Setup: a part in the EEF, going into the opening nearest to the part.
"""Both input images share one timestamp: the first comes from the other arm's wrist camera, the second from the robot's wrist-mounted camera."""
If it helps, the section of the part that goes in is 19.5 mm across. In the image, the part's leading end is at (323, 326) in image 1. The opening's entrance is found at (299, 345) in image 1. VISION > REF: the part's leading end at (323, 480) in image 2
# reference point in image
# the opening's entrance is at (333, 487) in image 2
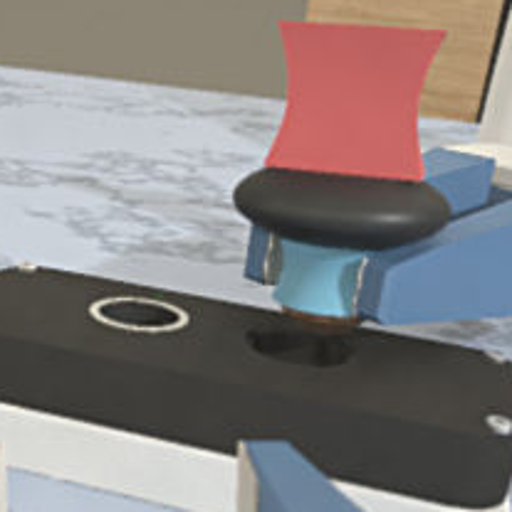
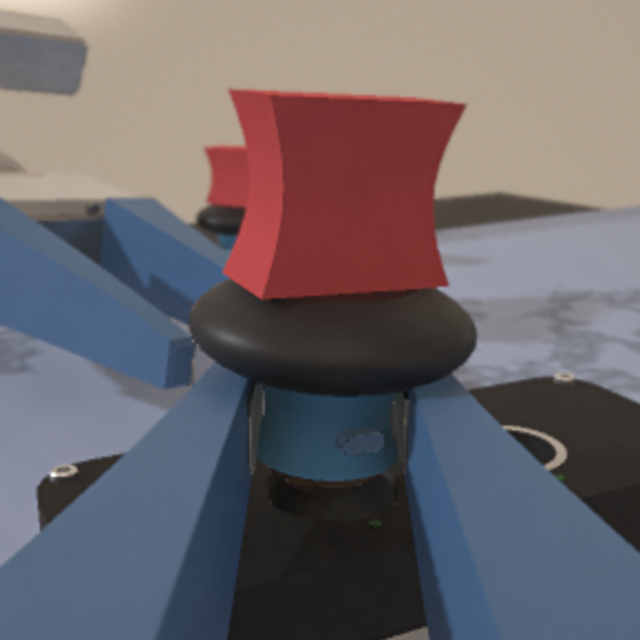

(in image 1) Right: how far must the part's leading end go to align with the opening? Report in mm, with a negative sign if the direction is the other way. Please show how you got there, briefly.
Tip at (323, 326), opening at (299, 345)
Gap along the axis ≈ 4.0 mm
Pushed straight in, it lands at (320, 343)
Its miss has a component of 20.0 px right
Scale that way ≈ 4.63 px/mm
Offset = 20.0 / 4.63 = 4.3 mm
Answer: -4.3
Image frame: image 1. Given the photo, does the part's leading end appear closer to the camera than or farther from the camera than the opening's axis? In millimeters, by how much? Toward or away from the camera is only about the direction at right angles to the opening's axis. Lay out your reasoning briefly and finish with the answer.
Image 1: tip at (323, 326), opening at (299, 345)
Image 2: tip at (323, 480), opening at (333, 487)
Let g be the gap along the axis, d the offset away from image 1's camera, and s the offset to the right in image 1
s ≈ 4.3 mm
In image 1 it looks 5.0 mm out along the axis: 0.95 g + 0.32 d = 5.0
In image 2 it looks 1.1 mm out along the axis: 0.9 g - 0.38 d - 0.24 s = 1.1
Solving: g = 4.0 mm, d = 3.8 mm
Answer: Farther, 3.8 mm
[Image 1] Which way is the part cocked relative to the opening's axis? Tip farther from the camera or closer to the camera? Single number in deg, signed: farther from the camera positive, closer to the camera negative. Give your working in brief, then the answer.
If it were straight, the part would be seen about 72° from end-on
It's seen about 74° from end-on
Its back end leans 74 - 72 = 2° farther from the camera, so its tip points closer to the camera
Answer: -2
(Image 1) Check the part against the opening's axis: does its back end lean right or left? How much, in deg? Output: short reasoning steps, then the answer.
Tip at (323, 326)
50 mm back along its center line: (355, 89)
If it were straight, that would be at (367, 91)
The difference has a component of 11.9 px left
At about 5.08 px/mm, that's 11.9 / 5.08 = 2.3 mm
Its back end leans asin(2.3 / 50) = 3° that way, so its tip points right
Answer: Left, 3°
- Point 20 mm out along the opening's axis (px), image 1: (315, 256)
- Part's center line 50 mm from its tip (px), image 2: (342, 178)
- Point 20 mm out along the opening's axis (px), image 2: (333, 377)
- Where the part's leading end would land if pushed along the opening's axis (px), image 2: (323, 501)
